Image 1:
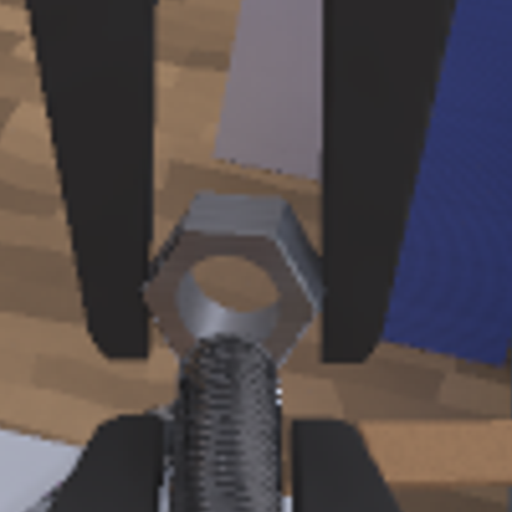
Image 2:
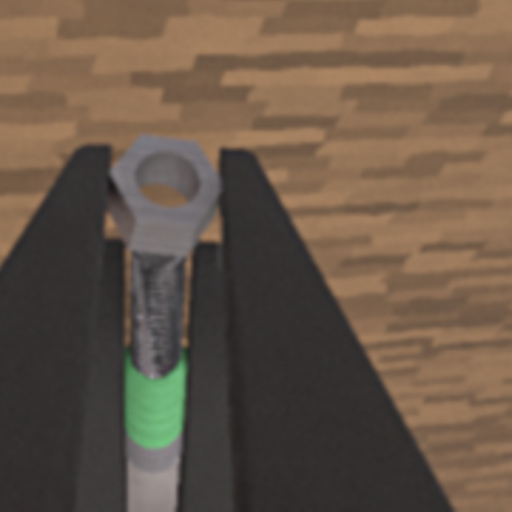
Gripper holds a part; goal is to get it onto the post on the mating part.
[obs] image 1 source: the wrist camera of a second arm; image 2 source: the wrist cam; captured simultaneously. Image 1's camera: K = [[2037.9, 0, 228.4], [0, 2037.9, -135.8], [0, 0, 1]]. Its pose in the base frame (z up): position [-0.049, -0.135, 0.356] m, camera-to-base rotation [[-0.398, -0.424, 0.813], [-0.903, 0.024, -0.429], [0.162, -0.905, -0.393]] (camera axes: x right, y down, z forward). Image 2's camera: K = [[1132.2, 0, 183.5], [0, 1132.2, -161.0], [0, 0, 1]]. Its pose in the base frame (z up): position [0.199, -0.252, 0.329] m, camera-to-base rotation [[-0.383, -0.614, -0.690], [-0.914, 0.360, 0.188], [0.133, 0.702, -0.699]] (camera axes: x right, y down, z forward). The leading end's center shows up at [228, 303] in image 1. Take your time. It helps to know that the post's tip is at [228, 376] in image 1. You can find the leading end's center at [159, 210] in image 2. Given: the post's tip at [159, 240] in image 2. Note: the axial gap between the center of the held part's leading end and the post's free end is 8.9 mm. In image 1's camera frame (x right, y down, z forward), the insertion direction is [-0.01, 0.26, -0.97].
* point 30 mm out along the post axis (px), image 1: [230, 209]
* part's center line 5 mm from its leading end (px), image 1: [237, 275]
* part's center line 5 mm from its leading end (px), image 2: [165, 187]
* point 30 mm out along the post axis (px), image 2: [163, 93]
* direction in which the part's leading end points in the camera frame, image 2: [-0.17, 0.79, 0.59]
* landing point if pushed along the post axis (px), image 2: [157, 250]
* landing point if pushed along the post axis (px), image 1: [227, 358]

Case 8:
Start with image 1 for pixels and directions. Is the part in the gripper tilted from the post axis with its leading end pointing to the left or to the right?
left

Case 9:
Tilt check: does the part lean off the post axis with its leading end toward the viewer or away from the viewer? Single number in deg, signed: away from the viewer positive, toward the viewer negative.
-0.1

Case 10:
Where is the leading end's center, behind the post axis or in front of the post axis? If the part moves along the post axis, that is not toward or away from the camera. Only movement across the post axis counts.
in front

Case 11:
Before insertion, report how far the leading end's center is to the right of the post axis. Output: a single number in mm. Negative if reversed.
-0.1
